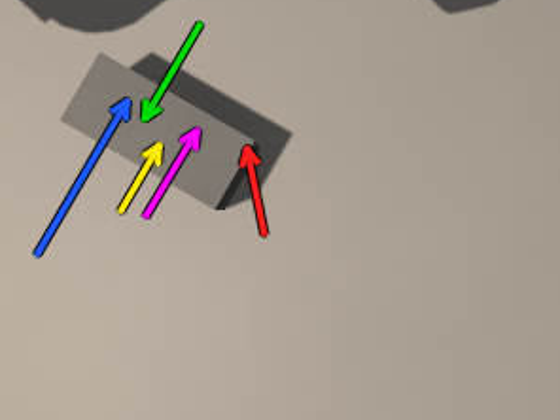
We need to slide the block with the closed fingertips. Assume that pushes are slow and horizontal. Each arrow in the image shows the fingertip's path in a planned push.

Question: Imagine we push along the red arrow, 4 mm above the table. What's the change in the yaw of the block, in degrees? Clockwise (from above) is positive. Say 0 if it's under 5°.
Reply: -13
